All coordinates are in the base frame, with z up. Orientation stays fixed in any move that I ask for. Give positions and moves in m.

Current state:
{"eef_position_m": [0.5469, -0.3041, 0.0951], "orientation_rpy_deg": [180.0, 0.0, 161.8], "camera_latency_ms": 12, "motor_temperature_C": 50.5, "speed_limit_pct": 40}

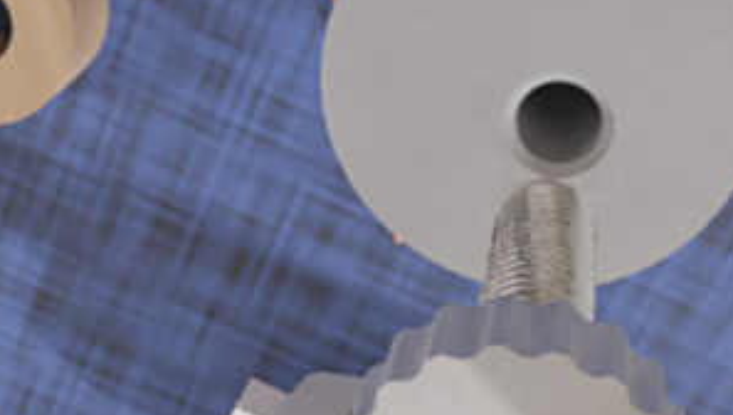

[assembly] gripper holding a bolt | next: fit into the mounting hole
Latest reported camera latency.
12 ms

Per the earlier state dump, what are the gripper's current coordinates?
[0.5469, -0.3041, 0.0951]
